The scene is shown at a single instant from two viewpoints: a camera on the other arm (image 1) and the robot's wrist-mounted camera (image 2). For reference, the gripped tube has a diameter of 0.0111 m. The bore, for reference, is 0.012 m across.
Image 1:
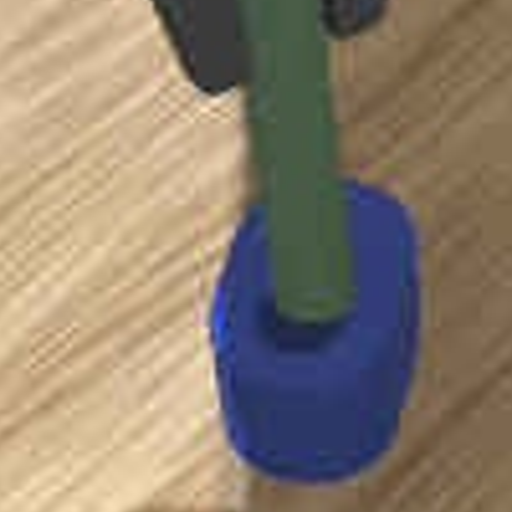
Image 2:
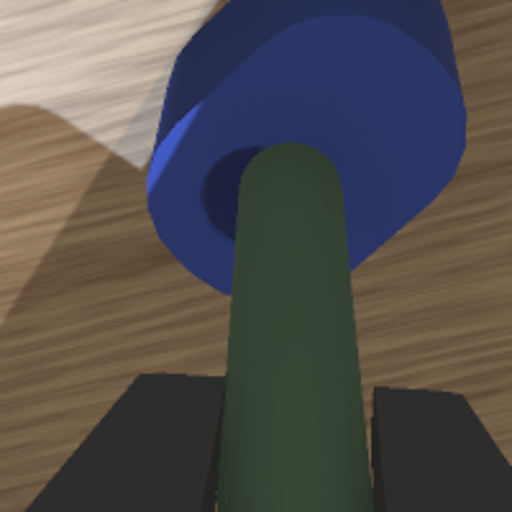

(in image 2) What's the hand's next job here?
Tilt the gripped tube's rear end 8 deg away from the viewer, pivoting on its leading end. Move the gripped tube 4 mm to the left and 2 mm away from the viewer. Then guide it straight in.
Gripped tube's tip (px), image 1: (315, 294)
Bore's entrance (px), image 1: (298, 316)
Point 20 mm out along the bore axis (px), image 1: (289, 225)
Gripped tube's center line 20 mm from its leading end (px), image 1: (300, 188)
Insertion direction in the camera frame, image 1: [0.03, 0.57, 0.82]
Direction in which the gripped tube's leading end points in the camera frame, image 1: [0.07, 0.67, 0.74]
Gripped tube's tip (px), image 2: (290, 191)
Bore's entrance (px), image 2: (257, 199)
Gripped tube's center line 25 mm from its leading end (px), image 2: (291, 295)
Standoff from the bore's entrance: 1 mm
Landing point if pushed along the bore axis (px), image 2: (290, 187)
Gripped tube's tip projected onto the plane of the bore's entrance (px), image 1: (315, 298)

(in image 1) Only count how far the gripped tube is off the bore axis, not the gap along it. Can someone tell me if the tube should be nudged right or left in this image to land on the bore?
It should be nudged left.

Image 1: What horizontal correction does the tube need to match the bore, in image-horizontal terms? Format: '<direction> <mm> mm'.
left 3 mm
